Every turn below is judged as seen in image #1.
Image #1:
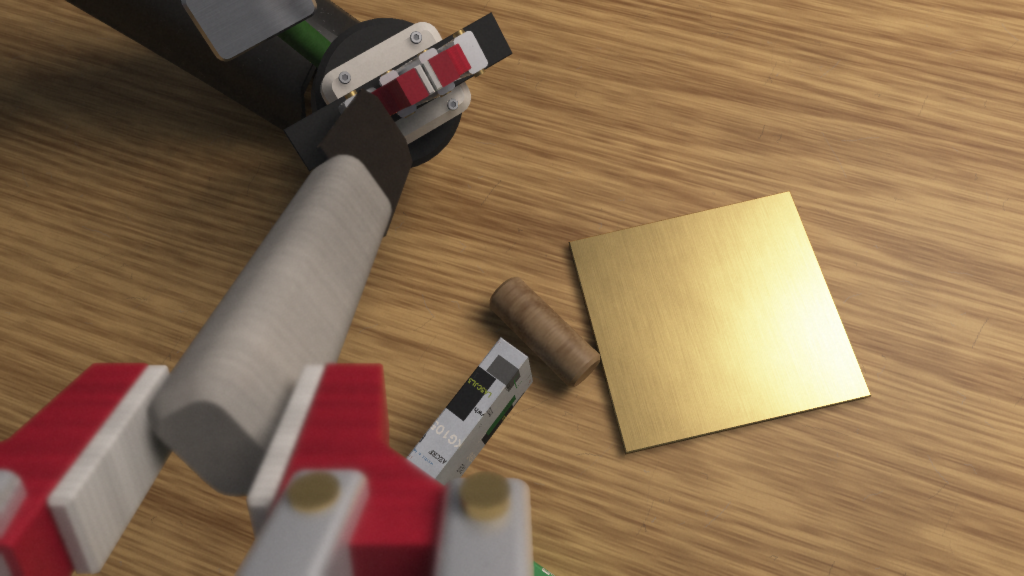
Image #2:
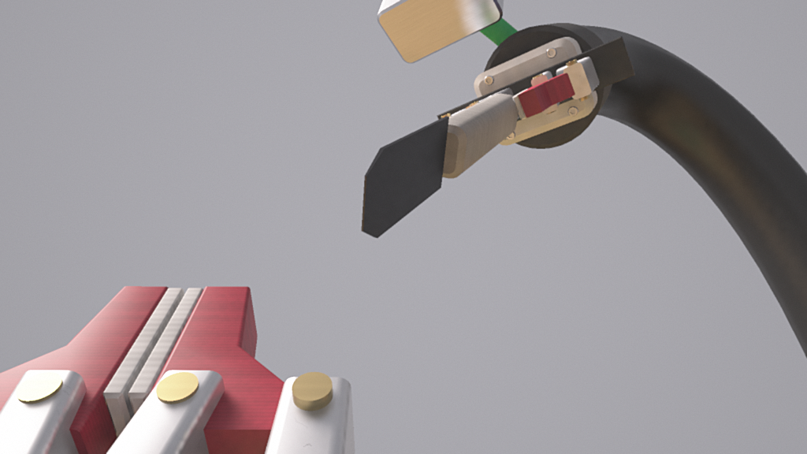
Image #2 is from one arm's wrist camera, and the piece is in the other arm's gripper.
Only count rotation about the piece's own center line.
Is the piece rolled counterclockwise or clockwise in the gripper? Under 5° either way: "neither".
Counterclockwise
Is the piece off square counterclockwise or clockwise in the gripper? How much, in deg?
Counterclockwise, 30.4°
